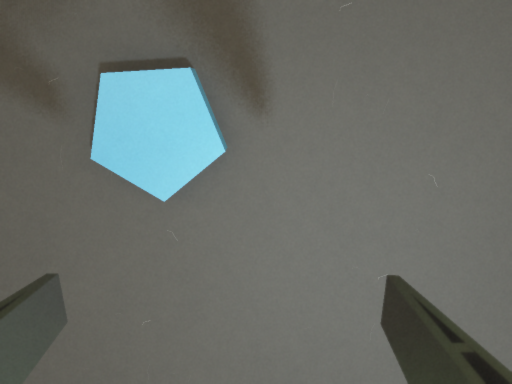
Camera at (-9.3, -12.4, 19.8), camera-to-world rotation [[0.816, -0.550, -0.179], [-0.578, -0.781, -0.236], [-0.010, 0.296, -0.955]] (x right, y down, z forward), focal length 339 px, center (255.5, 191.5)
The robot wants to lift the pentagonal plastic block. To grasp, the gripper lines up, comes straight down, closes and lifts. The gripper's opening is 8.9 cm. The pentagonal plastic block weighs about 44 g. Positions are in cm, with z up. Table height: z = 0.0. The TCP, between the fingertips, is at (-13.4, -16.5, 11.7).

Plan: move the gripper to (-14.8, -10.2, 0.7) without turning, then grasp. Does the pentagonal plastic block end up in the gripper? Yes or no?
Yes
